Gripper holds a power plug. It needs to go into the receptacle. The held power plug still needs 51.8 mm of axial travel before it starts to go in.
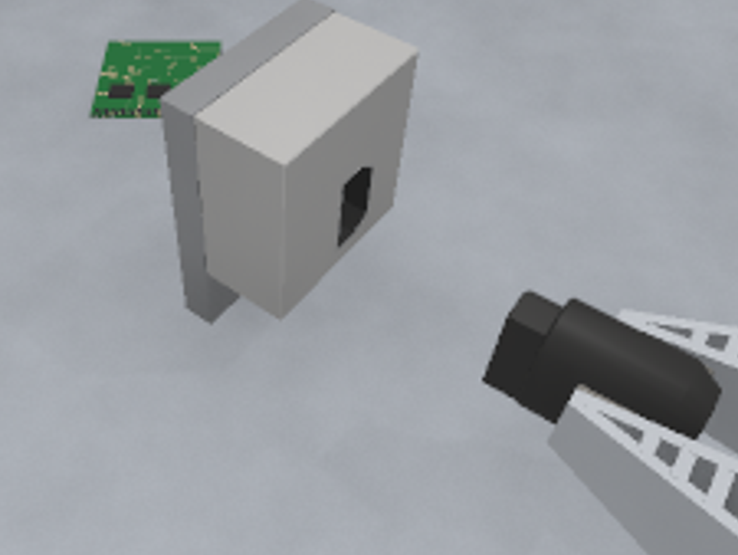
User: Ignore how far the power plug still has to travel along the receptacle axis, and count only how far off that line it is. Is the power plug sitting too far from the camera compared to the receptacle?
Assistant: No
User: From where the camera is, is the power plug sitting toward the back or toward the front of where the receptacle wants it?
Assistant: front
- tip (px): (506, 331)
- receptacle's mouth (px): (355, 204)
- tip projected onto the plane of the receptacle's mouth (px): (319, 225)
